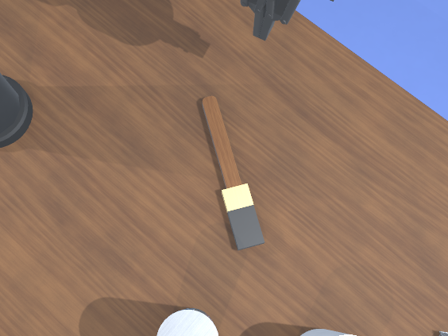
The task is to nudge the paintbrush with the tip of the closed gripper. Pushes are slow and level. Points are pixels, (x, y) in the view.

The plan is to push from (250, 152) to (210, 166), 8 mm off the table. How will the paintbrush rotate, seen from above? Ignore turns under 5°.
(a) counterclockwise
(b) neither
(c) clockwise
a
